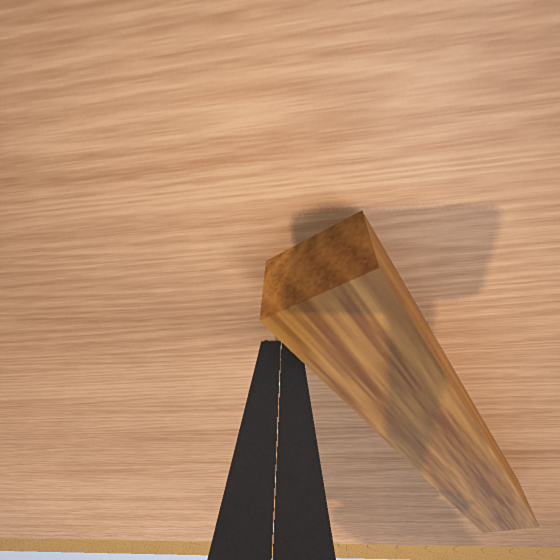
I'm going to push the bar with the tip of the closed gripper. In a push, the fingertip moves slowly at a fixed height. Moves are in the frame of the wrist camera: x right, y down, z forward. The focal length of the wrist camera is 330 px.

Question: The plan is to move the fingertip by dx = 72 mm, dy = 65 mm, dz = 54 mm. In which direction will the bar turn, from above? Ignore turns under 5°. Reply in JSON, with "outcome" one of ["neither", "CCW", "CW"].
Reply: {"outcome": "neither"}

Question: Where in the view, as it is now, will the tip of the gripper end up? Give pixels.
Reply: (431, 465)

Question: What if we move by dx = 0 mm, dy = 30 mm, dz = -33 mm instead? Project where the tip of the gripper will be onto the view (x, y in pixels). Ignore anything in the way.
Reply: (281, 533)

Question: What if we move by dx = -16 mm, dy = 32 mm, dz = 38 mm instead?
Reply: (243, 407)

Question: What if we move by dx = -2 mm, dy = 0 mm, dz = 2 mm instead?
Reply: (274, 351)

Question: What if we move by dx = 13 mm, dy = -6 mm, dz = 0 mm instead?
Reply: (321, 334)

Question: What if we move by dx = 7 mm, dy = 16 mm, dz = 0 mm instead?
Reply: (302, 406)

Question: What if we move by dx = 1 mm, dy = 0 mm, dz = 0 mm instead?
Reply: (284, 352)
